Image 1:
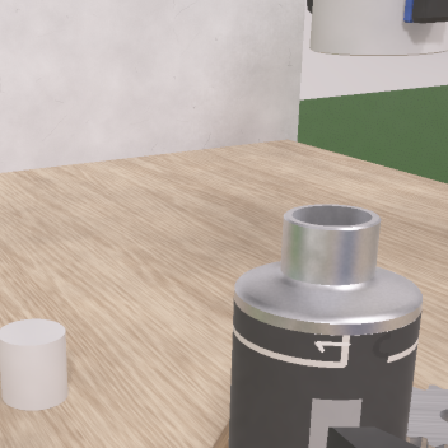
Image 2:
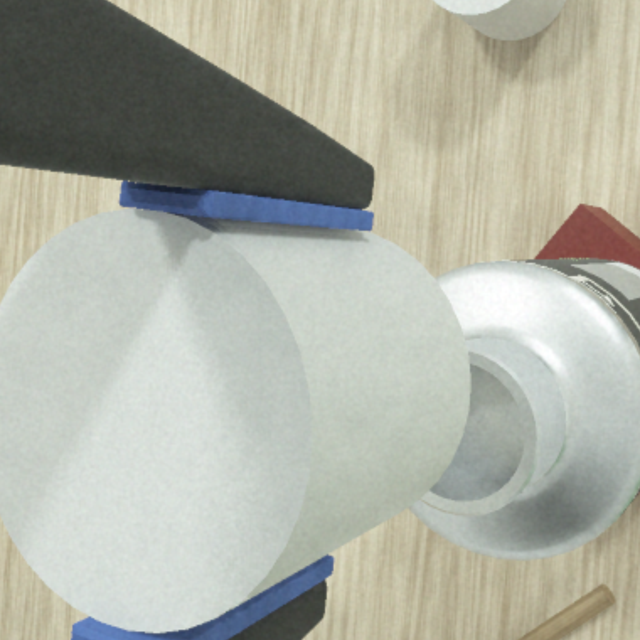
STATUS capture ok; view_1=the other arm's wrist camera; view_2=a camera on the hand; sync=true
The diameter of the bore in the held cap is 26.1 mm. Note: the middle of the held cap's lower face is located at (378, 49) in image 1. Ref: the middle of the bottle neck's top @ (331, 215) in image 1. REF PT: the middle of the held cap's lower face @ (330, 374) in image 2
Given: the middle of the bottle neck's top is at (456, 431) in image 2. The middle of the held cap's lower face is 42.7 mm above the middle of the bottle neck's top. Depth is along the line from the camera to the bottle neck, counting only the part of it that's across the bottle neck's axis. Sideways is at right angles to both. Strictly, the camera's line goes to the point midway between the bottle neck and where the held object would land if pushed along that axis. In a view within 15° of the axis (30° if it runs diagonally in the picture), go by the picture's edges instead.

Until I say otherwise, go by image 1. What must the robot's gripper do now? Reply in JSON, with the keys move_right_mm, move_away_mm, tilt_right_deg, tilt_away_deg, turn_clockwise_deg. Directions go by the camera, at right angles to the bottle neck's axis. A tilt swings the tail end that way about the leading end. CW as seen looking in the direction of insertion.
{"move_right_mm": -7.6, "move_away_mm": 10.7, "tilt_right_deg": -1, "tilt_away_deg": 1, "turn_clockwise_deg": 0}
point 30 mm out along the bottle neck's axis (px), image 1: (340, 98)
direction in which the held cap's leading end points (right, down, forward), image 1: [0.04, 0.93, 0.38]
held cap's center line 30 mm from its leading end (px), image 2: (144, 414)
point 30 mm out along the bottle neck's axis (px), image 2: (368, 474)
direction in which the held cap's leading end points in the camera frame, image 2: [0.45, 0.04, 0.89]
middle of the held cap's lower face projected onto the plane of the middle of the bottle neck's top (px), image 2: (467, 340)
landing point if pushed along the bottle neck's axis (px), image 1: (362, 228)
